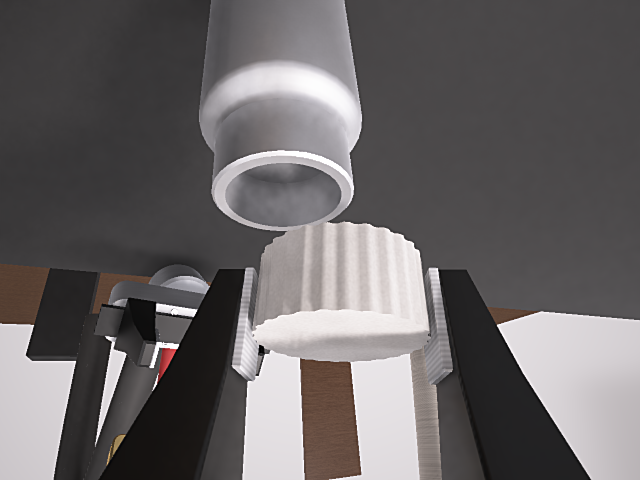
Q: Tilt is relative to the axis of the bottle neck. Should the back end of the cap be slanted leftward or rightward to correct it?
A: It should be slanted rightward.
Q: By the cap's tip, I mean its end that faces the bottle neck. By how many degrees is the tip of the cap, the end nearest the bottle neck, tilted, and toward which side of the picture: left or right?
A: 5° to the right
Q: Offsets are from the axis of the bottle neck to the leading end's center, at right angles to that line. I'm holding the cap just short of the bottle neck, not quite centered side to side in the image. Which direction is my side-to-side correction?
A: Leftward.
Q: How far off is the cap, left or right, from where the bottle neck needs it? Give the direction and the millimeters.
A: 14.1 mm right
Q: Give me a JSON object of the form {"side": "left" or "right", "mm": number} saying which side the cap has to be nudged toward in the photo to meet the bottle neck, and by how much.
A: {"side": "left", "mm": 14.1}
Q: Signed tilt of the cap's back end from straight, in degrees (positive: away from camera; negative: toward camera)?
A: -5°
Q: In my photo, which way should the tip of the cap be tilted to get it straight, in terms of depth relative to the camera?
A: Toward the camera
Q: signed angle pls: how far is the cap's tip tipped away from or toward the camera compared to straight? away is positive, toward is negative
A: +5°
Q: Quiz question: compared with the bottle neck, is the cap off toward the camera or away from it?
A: Away from it
